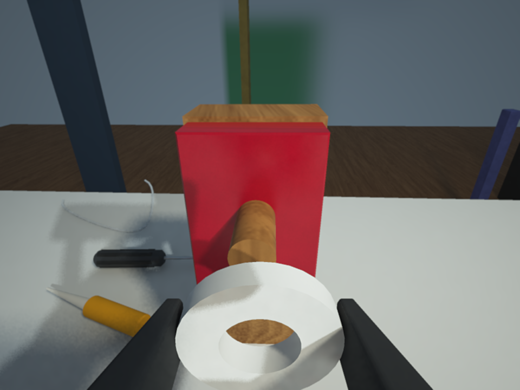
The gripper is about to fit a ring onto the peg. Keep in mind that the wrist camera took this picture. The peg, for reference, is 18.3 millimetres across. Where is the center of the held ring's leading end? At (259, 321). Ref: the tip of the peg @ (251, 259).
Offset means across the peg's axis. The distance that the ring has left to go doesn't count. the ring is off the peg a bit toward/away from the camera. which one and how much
toward, 7.8 mm
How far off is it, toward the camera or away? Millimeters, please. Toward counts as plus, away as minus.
+7.8 mm
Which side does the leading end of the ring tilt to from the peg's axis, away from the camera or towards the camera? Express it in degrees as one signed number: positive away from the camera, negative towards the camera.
+0.2
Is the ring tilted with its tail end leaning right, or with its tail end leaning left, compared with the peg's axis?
right
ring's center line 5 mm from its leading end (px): (259, 338)
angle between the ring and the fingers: 7.9 degrees
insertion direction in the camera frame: [0.04, -0.44, 0.90]
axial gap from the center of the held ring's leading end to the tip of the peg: 33.8 mm
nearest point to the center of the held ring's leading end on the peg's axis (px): (243, 340)
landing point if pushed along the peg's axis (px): (263, 243)
